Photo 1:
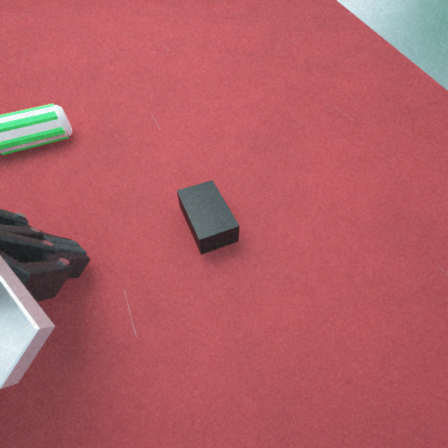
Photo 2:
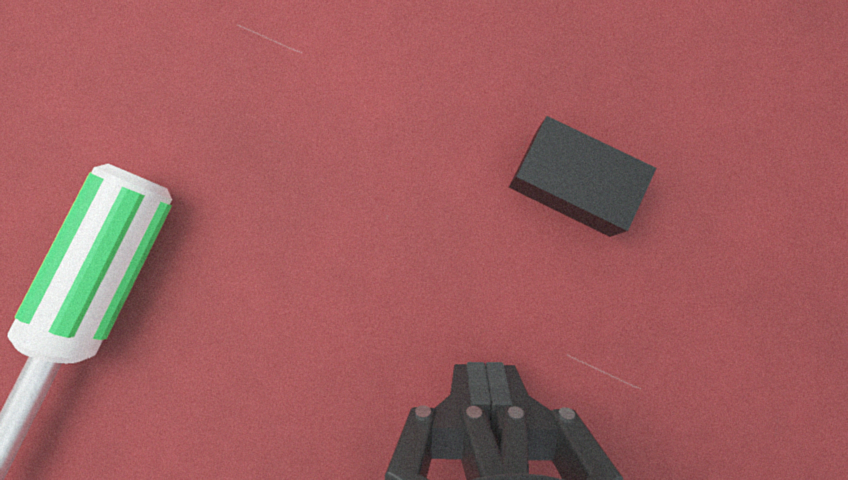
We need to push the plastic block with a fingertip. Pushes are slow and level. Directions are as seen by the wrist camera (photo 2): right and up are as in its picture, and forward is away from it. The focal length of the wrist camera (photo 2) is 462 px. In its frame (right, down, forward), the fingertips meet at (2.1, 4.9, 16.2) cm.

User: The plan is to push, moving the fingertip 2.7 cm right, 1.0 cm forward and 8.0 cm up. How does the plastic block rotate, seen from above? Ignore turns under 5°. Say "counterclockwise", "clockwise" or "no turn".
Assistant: clockwise

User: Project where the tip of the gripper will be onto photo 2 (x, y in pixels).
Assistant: (552, 156)
